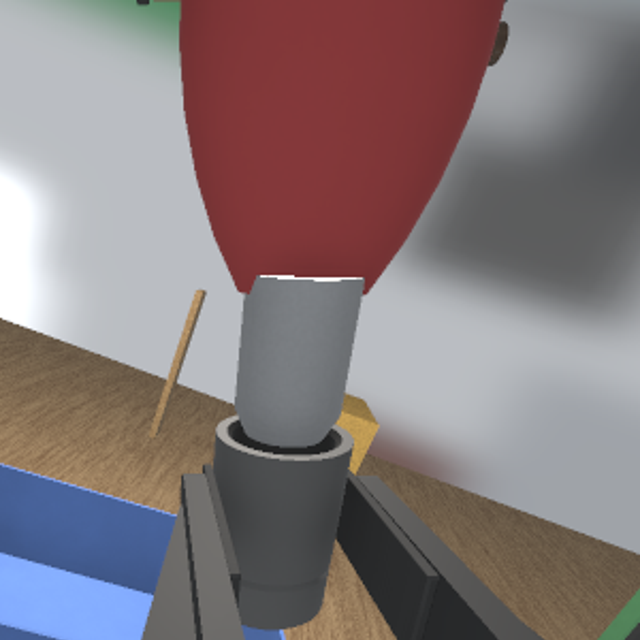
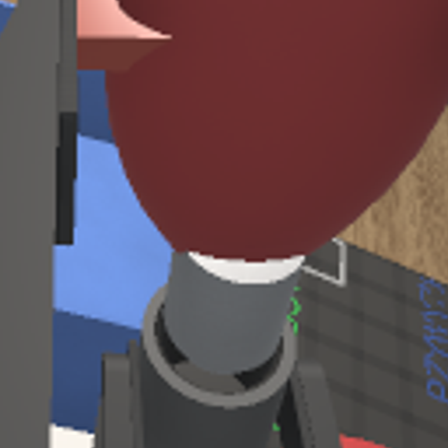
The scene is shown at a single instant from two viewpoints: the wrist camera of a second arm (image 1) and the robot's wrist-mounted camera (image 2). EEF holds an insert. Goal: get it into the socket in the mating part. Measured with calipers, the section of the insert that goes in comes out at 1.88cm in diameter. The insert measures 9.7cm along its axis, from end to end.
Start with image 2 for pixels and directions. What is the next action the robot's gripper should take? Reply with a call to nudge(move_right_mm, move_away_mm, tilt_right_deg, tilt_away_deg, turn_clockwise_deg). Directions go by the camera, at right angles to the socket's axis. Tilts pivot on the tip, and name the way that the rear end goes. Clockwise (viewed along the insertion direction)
nudge(0.0, 0.0, 0, 0, 0)
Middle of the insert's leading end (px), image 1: (283, 432)
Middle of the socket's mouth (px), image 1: (283, 433)
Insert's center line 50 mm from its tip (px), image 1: (327, 104)
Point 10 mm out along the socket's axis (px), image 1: (290, 380)
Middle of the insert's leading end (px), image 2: (218, 334)
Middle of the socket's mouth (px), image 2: (218, 334)
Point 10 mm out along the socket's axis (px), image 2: (226, 299)
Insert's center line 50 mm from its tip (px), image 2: (267, 120)
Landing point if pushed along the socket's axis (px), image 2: (218, 334)
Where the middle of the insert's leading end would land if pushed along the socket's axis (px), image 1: (283, 433)
